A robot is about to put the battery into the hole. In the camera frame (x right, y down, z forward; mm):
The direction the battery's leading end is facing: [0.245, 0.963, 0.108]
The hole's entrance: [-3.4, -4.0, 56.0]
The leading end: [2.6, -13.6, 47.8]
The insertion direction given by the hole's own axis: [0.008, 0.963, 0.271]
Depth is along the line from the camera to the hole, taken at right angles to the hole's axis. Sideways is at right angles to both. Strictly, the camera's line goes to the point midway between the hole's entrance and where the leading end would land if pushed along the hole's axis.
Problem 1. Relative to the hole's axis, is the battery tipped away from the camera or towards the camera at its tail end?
Away

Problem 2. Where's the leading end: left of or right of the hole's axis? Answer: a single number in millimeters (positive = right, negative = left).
6

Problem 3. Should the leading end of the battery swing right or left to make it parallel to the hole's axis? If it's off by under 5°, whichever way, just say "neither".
Left

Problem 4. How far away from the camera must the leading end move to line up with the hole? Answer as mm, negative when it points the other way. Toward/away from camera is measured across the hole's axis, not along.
5
